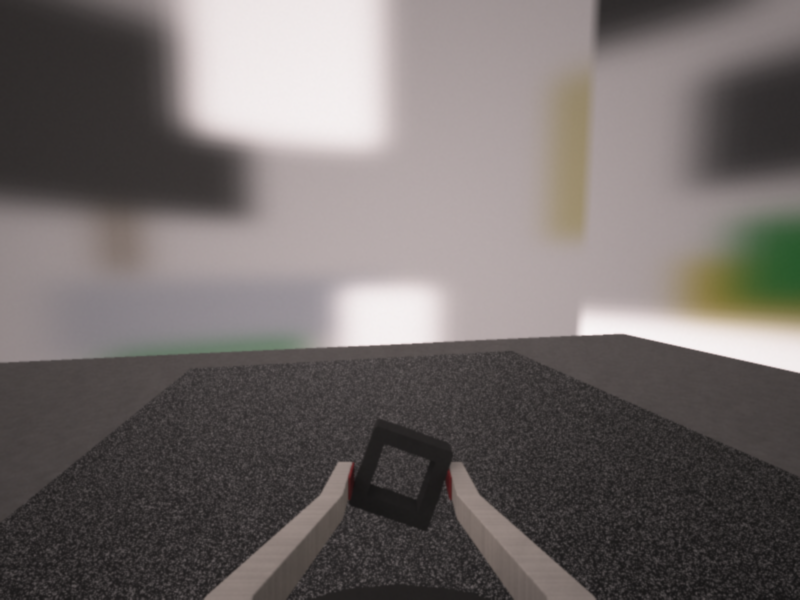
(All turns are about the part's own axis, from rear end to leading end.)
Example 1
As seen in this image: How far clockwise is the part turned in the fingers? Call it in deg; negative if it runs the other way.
+19
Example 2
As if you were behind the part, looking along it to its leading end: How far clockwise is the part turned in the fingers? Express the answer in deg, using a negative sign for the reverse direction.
+19
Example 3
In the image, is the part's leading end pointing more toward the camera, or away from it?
Away
